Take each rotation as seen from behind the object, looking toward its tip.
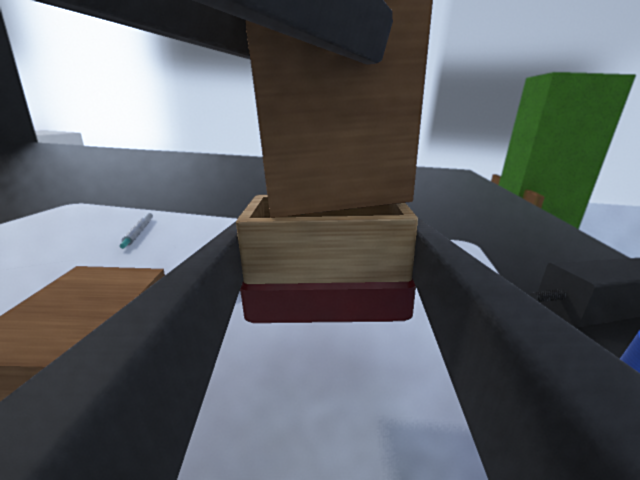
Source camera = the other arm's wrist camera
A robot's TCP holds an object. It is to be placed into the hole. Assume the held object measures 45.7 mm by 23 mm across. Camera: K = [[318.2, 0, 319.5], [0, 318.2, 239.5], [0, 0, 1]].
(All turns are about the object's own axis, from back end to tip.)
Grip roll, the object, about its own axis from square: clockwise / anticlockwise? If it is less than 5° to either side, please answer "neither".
clockwise
